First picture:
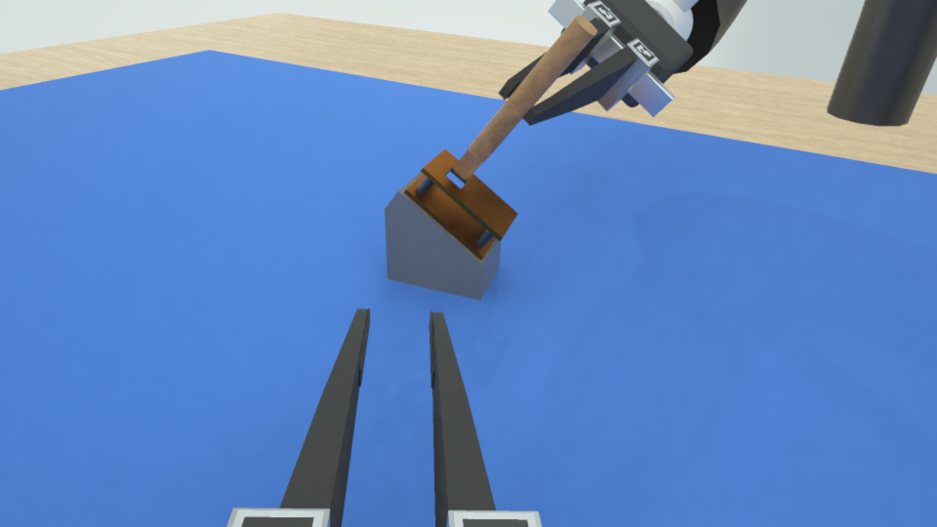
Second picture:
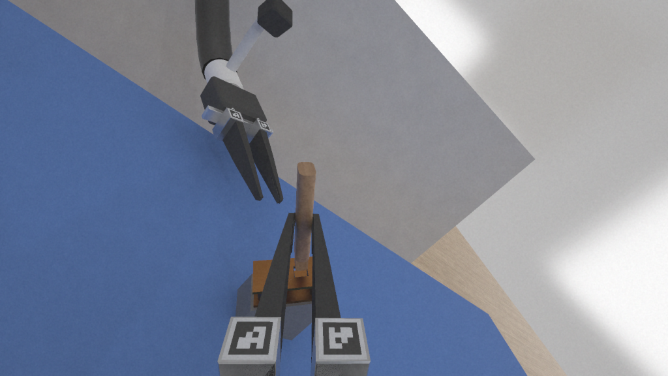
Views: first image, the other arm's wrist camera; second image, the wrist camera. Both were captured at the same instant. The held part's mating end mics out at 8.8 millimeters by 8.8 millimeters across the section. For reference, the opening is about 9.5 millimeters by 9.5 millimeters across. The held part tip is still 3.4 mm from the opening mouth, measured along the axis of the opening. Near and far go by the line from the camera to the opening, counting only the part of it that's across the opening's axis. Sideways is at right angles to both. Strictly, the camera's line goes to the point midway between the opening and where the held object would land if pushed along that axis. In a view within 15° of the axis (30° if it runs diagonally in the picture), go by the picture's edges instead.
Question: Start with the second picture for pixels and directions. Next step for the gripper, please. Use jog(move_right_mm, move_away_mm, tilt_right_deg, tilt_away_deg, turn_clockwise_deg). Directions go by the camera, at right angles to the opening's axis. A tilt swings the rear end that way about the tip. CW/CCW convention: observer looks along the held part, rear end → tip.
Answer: jog(0.1, 0.0, 0, 0, 0)

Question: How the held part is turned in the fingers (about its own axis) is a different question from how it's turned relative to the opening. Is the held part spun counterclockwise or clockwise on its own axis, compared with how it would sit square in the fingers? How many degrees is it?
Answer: Counterclockwise, 9°
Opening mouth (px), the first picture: (456, 178)
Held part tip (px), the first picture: (461, 173)
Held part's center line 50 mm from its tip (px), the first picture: (528, 93)
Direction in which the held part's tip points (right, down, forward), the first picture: [-0.57, 0.58, 0.58]
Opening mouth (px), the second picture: (300, 271)
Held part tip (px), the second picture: (300, 267)
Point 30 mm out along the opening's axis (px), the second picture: (302, 241)
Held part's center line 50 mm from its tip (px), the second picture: (303, 215)
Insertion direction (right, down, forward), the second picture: [-0.10, 0.83, 0.55]
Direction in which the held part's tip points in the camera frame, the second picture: [-0.10, 0.83, 0.55]
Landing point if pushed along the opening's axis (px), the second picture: (300, 271)
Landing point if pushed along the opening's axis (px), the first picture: (457, 178)
